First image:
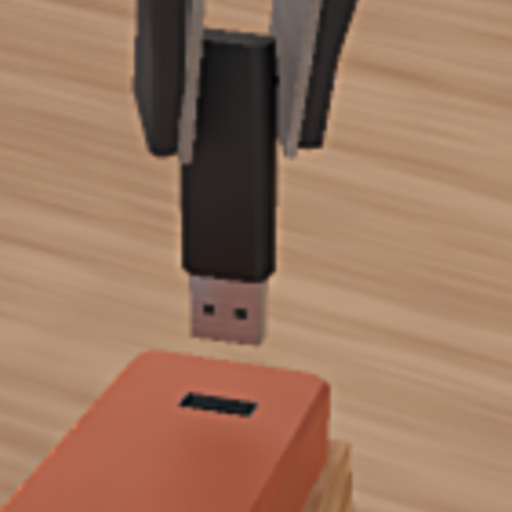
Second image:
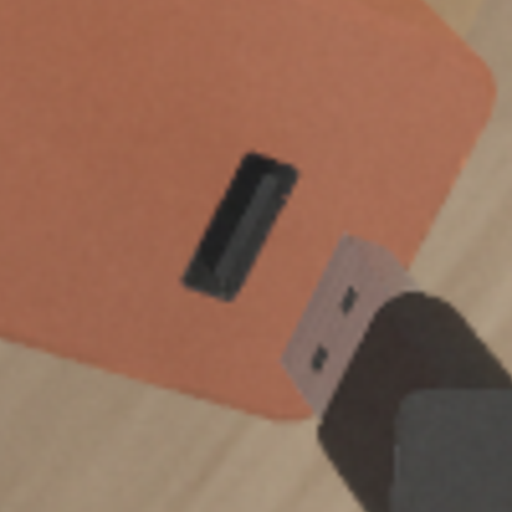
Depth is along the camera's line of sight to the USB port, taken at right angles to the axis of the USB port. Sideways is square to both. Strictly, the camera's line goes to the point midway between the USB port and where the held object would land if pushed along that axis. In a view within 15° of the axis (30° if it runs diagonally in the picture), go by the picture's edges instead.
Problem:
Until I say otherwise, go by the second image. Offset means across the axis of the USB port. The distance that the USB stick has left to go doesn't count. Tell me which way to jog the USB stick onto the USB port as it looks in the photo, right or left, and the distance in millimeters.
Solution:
Left, 2.4 millimeters
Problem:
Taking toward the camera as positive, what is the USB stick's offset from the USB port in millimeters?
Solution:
-4.4 mm
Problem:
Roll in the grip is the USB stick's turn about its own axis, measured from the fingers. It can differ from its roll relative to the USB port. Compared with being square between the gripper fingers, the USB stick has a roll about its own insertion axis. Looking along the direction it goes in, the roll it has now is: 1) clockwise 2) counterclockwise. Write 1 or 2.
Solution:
1
